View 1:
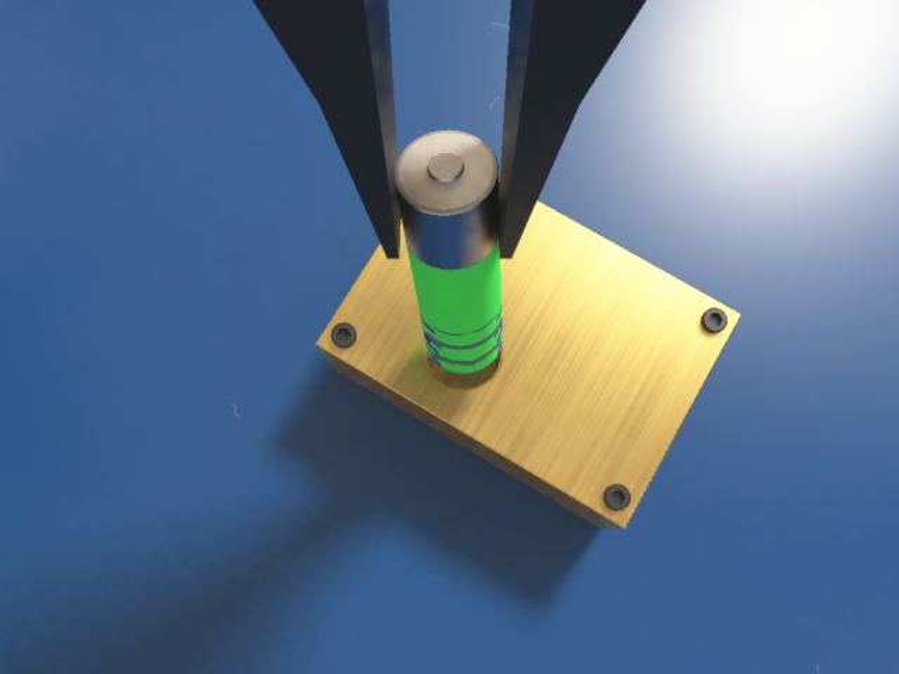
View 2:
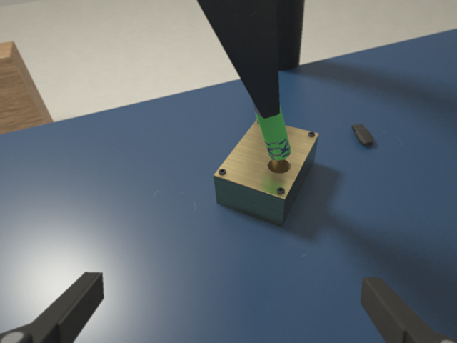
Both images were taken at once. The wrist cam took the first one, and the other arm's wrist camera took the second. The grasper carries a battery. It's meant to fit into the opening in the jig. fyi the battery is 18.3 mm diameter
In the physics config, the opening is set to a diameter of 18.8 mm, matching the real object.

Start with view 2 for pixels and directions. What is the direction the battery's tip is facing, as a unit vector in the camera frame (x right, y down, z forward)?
[0.29, 0.63, 0.71]
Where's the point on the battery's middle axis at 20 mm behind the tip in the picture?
(274, 135)
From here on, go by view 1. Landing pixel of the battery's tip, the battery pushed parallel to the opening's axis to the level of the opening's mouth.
(463, 351)
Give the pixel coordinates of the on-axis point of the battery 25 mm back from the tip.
(458, 286)
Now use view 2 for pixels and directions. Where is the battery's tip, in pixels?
(279, 152)
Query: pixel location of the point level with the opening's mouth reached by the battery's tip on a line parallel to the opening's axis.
(279, 165)
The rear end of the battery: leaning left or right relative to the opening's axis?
Left
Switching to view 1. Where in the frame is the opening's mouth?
(463, 351)
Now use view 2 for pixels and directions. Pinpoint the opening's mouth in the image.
(279, 165)
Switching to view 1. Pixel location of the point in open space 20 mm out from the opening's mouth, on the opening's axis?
(465, 334)
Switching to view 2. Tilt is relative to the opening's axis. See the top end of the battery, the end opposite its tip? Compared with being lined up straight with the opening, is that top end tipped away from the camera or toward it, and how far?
Toward the camera, 7 degrees.
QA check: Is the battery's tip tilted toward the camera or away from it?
The tip is tilted 7° away from the camera.
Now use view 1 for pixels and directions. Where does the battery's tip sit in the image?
(464, 339)
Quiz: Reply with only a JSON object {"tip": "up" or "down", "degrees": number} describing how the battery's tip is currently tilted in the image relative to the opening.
{"tip": "down", "degrees": 15}
